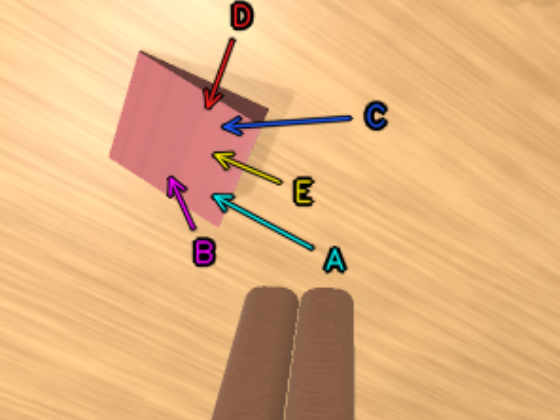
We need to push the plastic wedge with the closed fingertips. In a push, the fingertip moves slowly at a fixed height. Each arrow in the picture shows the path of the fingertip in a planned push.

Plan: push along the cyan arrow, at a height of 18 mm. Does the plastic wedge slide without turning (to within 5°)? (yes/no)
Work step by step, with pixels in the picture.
The push goes from [311, 247] to [214, 196].
In the picture, it goes mostly left.
The center of mass is at [200, 145]. Projected to the push's height, it's at [195, 152].
The push's line passes below the center of mass.
Pushing left, below the center of mass, turns it clockwise.
Answer: no
